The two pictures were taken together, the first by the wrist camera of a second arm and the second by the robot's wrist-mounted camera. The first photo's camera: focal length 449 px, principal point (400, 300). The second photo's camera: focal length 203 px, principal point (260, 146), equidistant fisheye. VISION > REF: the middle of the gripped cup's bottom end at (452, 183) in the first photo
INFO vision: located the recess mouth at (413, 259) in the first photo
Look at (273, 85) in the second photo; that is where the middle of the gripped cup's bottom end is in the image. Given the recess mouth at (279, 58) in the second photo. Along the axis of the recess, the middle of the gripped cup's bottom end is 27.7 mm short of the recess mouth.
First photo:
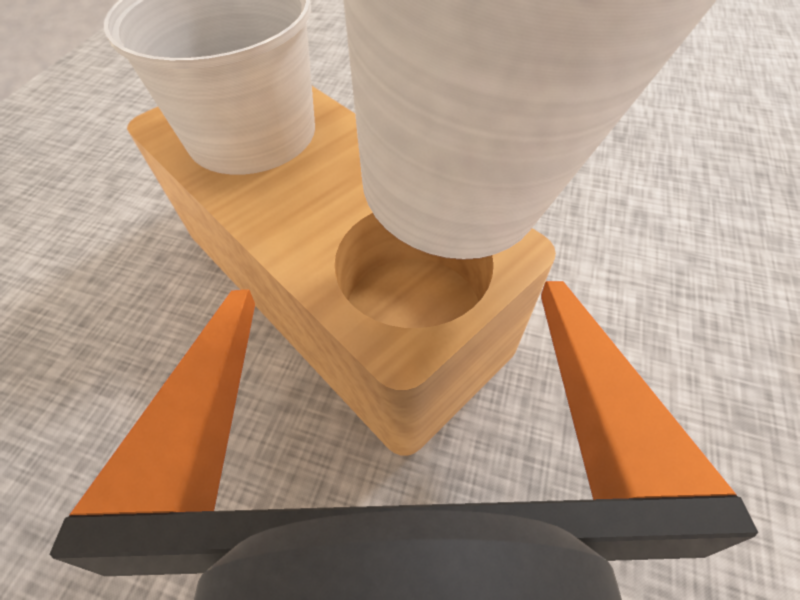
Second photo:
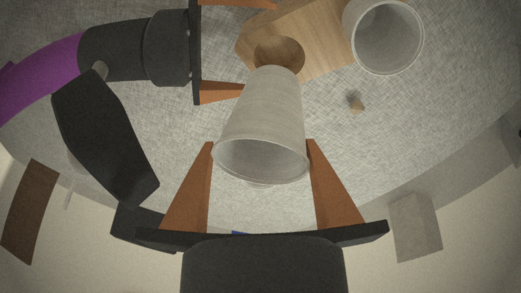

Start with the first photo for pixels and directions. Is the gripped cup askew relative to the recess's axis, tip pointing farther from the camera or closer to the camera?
farther

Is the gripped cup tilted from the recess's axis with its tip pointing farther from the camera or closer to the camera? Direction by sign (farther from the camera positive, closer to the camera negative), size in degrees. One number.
5

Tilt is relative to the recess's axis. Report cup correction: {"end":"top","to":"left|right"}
{"end":"top","to":"left"}

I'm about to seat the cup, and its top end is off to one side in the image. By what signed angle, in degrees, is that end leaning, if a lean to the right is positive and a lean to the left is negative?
8°

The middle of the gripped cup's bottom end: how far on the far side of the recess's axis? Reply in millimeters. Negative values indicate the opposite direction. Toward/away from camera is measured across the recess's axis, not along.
-2.2

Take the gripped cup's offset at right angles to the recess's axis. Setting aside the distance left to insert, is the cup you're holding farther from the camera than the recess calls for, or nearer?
Nearer

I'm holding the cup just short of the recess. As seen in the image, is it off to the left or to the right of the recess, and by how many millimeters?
To the right, 7.8 mm

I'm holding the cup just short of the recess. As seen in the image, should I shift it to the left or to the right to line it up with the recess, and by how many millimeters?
To the left, 7.8 mm
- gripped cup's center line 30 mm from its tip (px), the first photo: (495, 37)
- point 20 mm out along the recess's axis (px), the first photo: (414, 202)
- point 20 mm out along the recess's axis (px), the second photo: (280, 72)
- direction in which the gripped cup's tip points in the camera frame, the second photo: [0.16, -0.84, 0.51]
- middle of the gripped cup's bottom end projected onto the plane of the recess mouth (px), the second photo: (273, 66)
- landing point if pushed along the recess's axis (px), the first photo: (443, 268)

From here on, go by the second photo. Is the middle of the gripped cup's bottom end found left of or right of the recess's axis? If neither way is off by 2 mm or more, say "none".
left

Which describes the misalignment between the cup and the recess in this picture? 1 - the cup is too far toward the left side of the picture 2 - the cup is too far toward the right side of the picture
1
